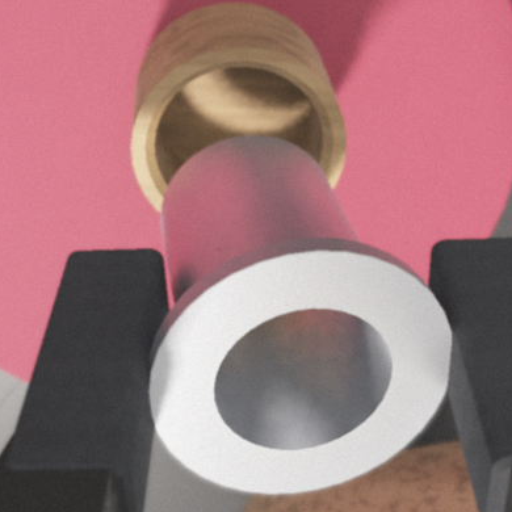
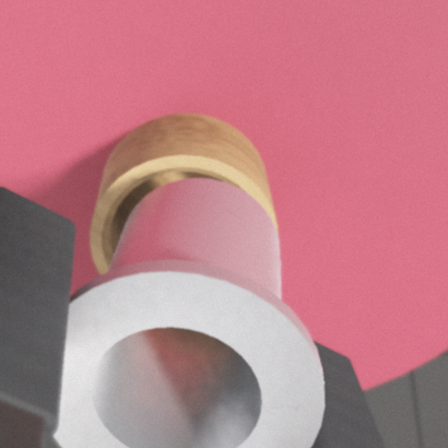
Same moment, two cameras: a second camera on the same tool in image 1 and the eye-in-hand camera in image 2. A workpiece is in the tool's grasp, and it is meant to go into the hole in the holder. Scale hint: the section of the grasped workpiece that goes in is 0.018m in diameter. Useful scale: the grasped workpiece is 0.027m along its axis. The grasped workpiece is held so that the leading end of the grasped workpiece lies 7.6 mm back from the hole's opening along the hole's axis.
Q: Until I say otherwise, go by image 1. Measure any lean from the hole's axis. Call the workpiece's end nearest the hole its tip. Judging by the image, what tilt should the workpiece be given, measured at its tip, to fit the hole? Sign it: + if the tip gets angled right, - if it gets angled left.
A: 5°

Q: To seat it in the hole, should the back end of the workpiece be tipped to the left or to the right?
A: left

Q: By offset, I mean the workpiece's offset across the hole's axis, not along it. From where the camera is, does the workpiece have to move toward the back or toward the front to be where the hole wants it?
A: front

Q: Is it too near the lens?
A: No
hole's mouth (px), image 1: [239, 150]
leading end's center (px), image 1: [246, 214]
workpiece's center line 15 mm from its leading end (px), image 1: [274, 296]
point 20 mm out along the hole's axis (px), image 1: [255, 251]
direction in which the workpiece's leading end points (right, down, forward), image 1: [-0.14, -0.51, 0.85]
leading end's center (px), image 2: [199, 251]
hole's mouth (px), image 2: [183, 243]
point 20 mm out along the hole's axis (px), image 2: [181, 337]
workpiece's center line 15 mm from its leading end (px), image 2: [187, 322]
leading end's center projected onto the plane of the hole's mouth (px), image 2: [198, 221]
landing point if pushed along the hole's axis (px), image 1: [241, 179]

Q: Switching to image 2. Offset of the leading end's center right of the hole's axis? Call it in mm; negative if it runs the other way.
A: 1.9

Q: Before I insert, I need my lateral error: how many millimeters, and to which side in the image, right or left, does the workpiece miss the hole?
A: 1.9 mm, right
